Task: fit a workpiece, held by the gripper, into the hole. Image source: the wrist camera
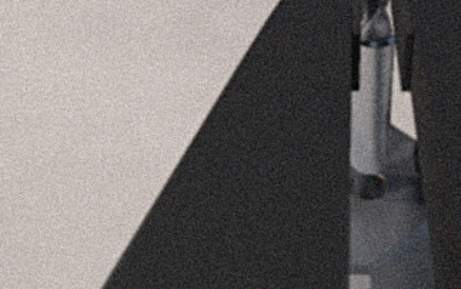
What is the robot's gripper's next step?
It's lined up and straight, so slide it straight in.
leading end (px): [369, 163]
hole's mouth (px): [368, 185]
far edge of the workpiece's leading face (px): [369, 153]
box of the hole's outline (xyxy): [349, 172, 387, 199]
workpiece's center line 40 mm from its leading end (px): [374, 37]
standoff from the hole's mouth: 7.8 mm
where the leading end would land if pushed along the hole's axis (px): [368, 185]
